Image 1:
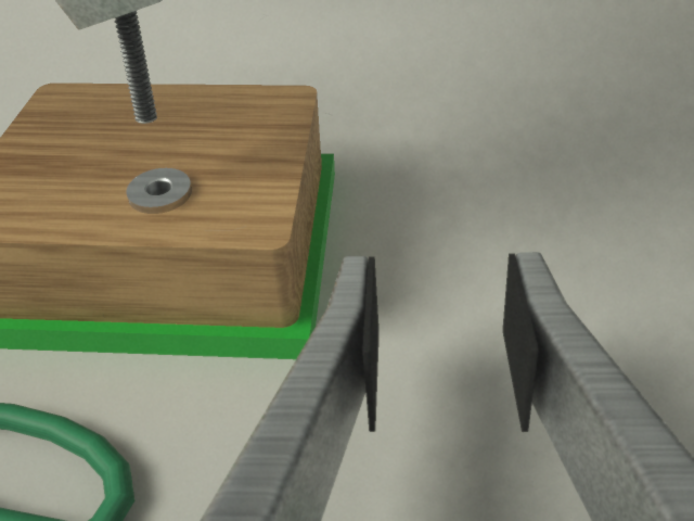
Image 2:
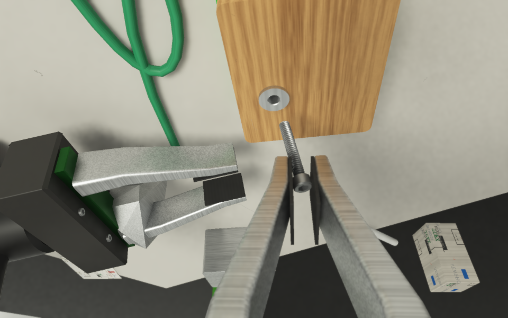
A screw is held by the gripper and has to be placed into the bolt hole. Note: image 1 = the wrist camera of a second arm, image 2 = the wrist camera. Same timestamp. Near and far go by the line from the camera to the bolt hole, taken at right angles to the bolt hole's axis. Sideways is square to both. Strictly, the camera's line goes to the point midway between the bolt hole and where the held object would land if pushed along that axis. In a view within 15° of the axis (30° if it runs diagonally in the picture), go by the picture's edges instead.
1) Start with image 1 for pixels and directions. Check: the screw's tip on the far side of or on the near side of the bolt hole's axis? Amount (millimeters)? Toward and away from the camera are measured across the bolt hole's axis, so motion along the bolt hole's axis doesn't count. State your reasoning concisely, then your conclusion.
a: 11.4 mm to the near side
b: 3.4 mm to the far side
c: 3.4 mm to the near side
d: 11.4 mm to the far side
Image 1: tip at (146, 119), bolt hole at (158, 186)
Image 2: tip at (284, 124), bolt hole at (274, 100)
Let g be the gap along the axis, d the offset away from image 1's camera, and s the offset to the right in image 1
s ≈ 1.5 mm
In image 1 it looks 15.2 mm out along the axis: 0.81 g + 0.59 d = 15.2
In image 2 it looks 3.7 mm across the axis (right is positive): 0.91 d + 0.42 s = 3.7
Solving: g = 16.3 mm, d = 3.4 mm
Answer: b
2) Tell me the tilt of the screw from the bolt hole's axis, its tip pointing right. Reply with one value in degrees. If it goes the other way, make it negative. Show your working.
Tip at (146, 119)
20 mm back along its center line: (128, 29)
If it were straight, that would be at (123, 35)
The difference has a component of 6.2 px right
At about 4.99 px/mm, that's 6.2 / 4.99 = 1.2 mm
Its rear end leans asin(1.2 / 20) = 3° that way, so its tip points left
Answer: -3
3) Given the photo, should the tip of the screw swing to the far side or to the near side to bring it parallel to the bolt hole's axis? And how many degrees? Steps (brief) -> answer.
If it were straight, the screw would be seen about 60° from end-on
It's seen about 67° from end-on
Its rear end leans 67 - 60 = 7° to the far side, so its tip points to the near side
Answer: 7° to the far side
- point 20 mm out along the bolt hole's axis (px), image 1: (138, 114)
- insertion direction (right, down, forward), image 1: [0.03, 0.72, 0.70]
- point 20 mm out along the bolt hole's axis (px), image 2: (276, 131)
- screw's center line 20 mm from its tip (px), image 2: (294, 158)
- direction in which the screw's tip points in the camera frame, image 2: [-0.16, -0.79, 0.60]
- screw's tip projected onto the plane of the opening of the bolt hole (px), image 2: (281, 99)
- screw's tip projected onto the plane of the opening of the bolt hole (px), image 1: (162, 177)
